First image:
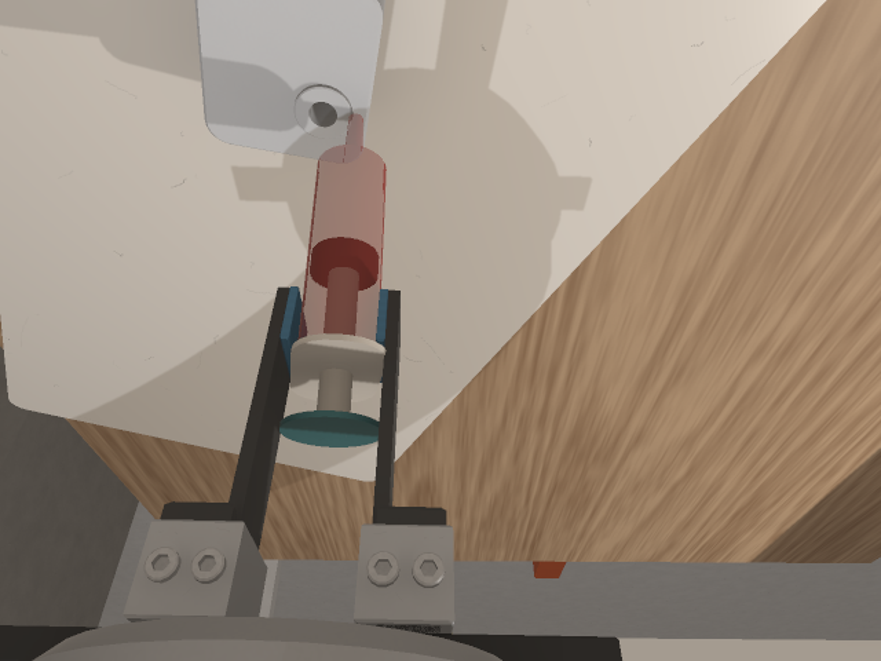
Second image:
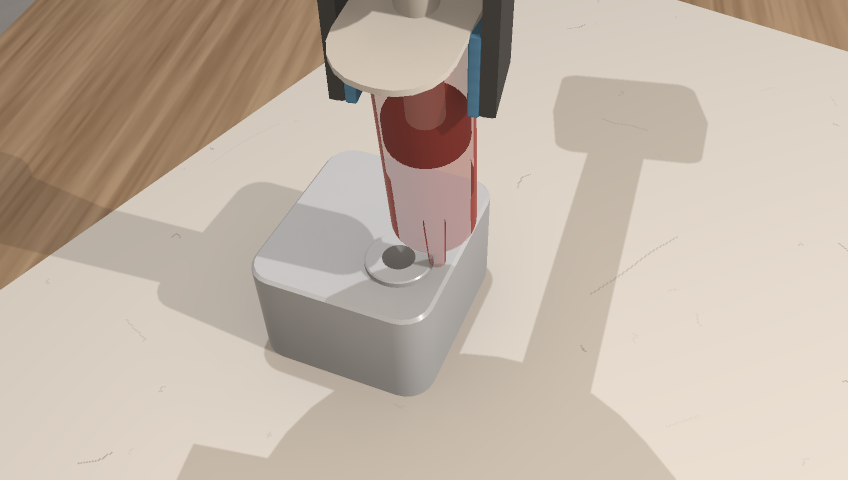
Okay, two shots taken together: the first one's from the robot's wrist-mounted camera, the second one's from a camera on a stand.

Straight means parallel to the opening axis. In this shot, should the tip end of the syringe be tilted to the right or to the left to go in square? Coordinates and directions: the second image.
It should be tilted to the left.
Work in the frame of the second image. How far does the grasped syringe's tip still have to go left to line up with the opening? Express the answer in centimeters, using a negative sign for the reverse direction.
1.01
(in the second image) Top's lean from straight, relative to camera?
13° toward the camera.
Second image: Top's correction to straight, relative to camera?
13° away from the camera.
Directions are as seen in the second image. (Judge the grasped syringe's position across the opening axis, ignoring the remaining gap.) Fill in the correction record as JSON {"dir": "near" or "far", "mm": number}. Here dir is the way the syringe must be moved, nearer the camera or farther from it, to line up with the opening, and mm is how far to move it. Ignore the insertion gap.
{"dir": "far", "mm": 2.9}
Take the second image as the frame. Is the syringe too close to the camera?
Yes.
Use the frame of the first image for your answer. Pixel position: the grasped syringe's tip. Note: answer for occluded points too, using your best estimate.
[356, 118]
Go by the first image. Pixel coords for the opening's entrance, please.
[323, 114]
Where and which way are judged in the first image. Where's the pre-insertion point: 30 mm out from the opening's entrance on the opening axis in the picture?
[310, 172]
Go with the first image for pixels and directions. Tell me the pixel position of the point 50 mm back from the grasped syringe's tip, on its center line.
[345, 251]
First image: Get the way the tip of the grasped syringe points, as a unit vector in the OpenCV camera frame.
[0.00, -0.89, 0.46]
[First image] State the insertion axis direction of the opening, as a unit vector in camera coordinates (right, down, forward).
[0.01, -0.77, 0.64]
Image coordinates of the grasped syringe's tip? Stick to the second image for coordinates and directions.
[437, 260]
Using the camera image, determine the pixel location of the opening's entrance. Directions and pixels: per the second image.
[398, 257]
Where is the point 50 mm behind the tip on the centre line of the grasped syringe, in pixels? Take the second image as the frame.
[427, 138]
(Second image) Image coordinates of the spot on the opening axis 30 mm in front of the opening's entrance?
[393, 170]
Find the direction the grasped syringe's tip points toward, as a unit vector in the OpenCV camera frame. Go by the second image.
[0.05, 0.53, 0.85]
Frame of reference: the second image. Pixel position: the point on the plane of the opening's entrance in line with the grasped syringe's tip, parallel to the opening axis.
[437, 263]
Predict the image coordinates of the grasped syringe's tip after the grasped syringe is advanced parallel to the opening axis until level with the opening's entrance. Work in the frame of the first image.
[356, 116]
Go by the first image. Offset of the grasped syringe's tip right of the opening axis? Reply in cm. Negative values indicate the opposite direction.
1.02
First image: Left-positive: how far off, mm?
-10.2 mm
